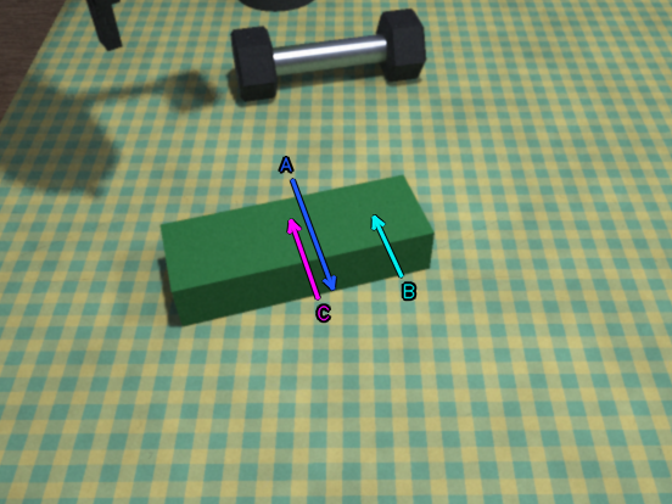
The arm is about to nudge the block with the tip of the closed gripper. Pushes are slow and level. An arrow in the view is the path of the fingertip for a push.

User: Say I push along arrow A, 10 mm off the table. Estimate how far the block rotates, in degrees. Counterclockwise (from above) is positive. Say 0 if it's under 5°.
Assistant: -42
